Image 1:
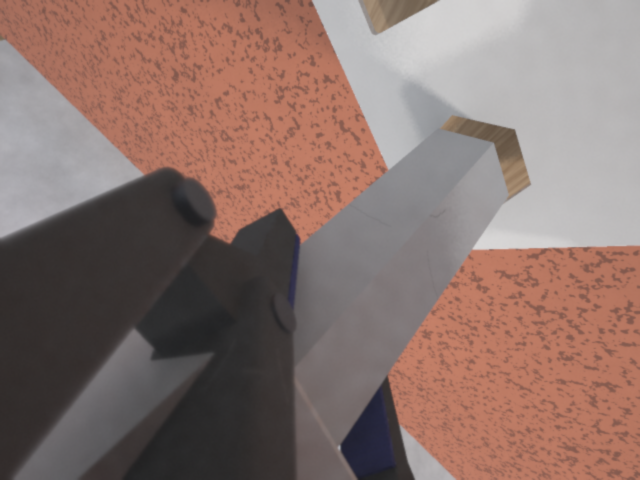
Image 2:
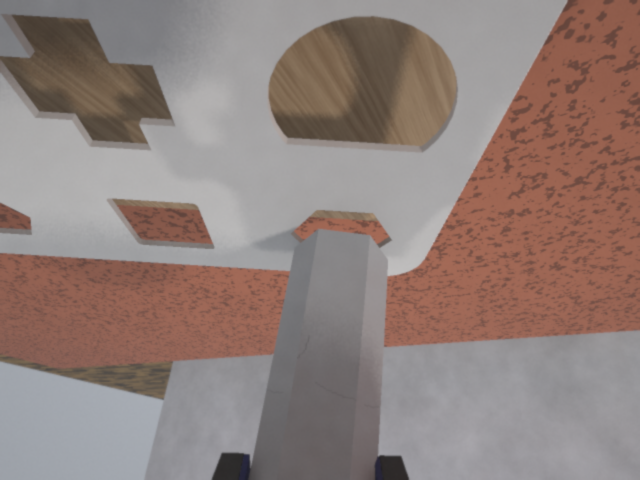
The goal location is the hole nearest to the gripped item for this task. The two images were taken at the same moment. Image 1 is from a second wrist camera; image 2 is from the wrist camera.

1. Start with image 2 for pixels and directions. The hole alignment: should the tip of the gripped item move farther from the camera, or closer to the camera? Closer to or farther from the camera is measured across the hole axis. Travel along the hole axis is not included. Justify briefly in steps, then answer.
Image 2: tip at [341, 253], hole at [341, 237]
Image 1: tip at [454, 178], hole at [470, 167]
Let g be the gap along the axis, d the offset away from image 2's camera, and s the offset to the right in image 2
s ≈ 0.1 mm
In image 2 it looks 5.7 mm out along the axis: 0.85 g + 0.52 d = 5.7
In image 1 it looks -2.1 mm across the axis (right is positive): -0.62 d + 0.78 s = -2.1
Solving: g = 4.6 mm, d = 3.5 mm
Answer: closer
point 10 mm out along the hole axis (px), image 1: [458, 184]
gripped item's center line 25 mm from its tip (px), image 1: [417, 219]
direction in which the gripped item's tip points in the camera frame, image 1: [0.60, -0.53, 0.60]
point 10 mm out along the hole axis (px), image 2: [340, 263]
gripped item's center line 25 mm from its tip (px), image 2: [332, 324]
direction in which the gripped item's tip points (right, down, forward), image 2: [0.14, -0.85, 0.52]
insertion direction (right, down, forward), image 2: [0.06, -0.85, 0.52]
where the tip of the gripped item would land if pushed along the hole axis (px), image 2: [341, 242]
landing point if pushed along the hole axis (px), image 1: [460, 170]

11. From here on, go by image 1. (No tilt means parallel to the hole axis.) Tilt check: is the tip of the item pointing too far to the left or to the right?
right

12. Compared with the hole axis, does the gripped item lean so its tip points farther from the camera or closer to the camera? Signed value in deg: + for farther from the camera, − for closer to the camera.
3

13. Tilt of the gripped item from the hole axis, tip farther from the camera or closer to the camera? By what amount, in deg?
3 deg farther
